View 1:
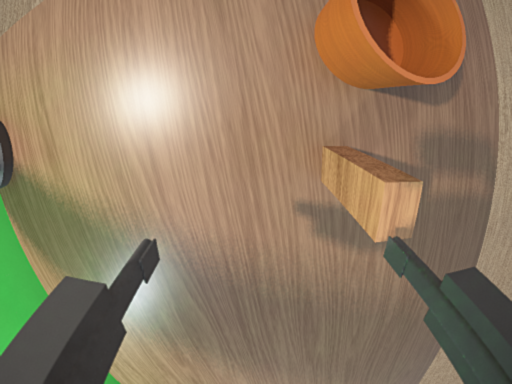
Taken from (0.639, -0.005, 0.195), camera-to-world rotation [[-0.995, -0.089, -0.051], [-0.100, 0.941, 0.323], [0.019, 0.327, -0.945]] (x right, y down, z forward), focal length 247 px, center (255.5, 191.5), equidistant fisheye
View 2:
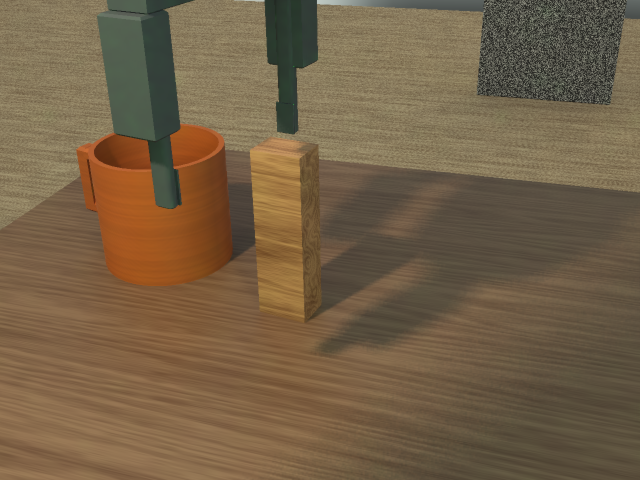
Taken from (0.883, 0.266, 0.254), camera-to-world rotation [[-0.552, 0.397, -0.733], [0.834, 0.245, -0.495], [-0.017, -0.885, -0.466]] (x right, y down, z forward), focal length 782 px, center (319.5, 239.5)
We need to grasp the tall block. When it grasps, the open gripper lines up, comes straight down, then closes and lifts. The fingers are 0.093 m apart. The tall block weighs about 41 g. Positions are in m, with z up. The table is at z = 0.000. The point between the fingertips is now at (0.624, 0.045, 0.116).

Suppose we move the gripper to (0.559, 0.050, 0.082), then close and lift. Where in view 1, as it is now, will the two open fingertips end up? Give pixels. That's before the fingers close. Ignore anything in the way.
(304, 234) and (438, 227)

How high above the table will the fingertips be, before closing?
0.082 m

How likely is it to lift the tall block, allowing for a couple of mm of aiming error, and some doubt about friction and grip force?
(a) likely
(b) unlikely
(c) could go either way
b

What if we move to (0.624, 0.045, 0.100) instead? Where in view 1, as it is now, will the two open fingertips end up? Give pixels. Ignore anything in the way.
(169, 230) and (370, 229)

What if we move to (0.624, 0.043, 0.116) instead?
(158, 246) and (386, 243)

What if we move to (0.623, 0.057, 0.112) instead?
(167, 267) and (375, 264)

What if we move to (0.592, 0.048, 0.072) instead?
(241, 217) and (393, 215)

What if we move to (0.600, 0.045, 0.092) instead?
(224, 227) and (400, 223)

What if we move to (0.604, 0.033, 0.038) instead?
(228, 173) and (361, 175)

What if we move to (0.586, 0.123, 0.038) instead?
(243, 282) and (352, 277)

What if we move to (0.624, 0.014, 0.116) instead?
(153, 173) and (406, 175)
